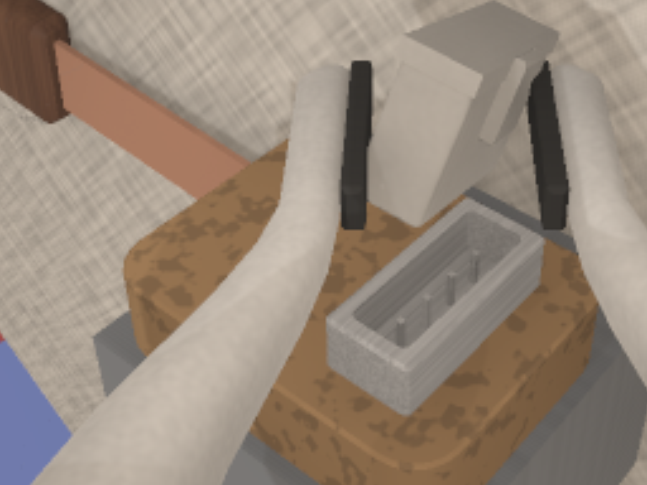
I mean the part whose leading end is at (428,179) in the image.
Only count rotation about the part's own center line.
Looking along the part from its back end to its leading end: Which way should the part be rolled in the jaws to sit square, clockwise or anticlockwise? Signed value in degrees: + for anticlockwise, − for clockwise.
24
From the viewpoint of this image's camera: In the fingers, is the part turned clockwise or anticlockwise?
clockwise
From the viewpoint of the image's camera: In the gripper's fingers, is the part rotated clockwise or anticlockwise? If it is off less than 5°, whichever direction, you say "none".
clockwise
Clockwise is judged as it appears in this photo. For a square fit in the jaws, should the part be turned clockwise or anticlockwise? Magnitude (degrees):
anticlockwise, 24°
